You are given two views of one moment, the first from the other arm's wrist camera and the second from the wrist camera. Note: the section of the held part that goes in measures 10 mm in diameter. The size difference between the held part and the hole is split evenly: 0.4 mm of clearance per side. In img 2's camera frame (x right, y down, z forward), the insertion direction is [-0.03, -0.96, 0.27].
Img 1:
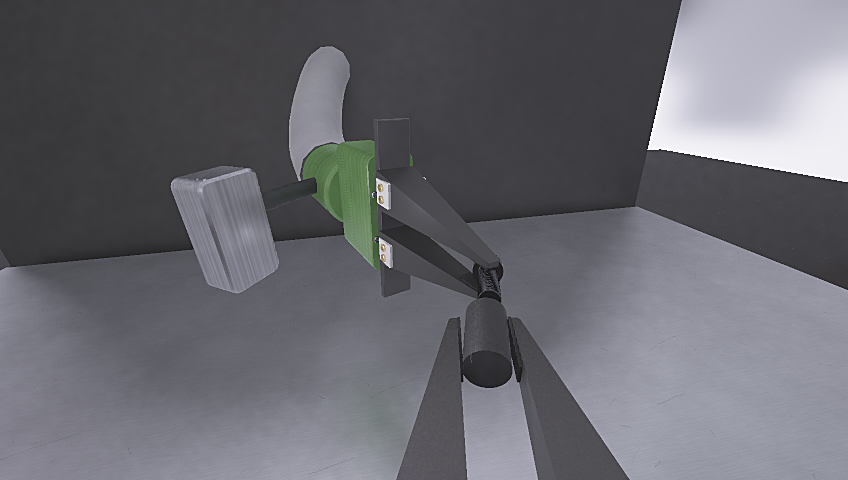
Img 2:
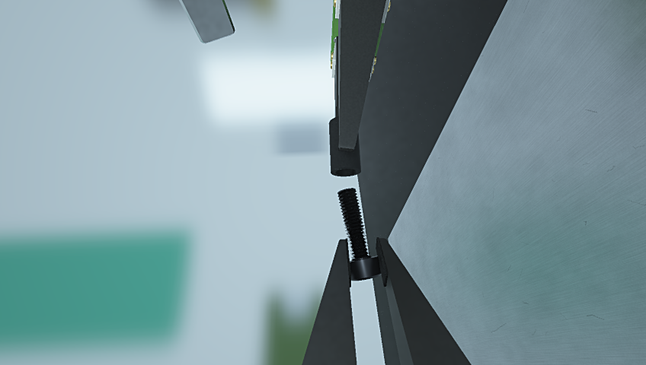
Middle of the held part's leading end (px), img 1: (489, 300)
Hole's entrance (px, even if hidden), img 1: (485, 314)
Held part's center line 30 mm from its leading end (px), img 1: (487, 274)
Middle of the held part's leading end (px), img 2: (346, 190)
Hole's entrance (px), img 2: (345, 172)
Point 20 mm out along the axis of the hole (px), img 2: (347, 210)
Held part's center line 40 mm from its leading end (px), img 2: (364, 272)
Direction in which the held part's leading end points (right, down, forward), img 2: [-0.19, -0.95, 0.26]
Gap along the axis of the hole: 0.94 cm
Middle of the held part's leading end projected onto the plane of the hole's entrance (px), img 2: (345, 173)
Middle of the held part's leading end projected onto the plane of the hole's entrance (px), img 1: (490, 314)

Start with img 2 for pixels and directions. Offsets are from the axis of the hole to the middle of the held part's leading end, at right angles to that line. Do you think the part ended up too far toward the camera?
No

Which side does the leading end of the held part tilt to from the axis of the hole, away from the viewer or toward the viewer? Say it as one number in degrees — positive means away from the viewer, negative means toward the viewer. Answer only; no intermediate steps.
-1

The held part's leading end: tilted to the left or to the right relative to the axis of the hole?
Left

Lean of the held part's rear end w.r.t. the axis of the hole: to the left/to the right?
Right

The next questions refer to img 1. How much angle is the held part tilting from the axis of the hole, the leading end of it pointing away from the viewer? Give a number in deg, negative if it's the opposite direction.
-9
